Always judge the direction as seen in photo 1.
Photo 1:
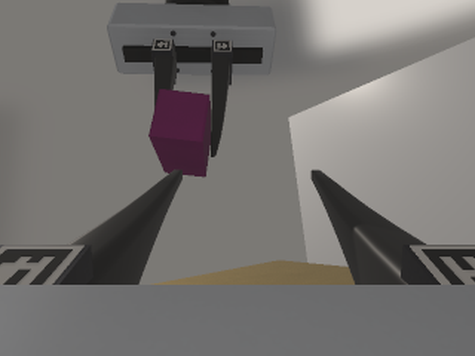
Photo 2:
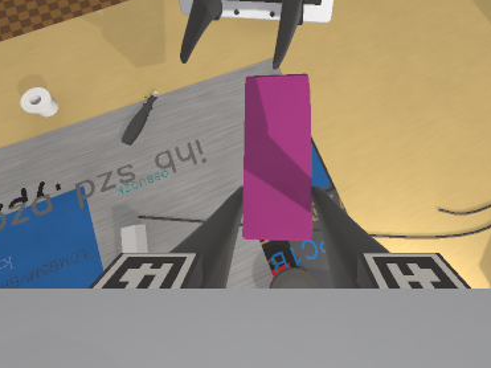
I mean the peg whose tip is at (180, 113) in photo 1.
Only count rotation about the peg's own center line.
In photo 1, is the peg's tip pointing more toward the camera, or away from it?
toward
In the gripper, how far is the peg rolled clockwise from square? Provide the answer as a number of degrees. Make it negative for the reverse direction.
7
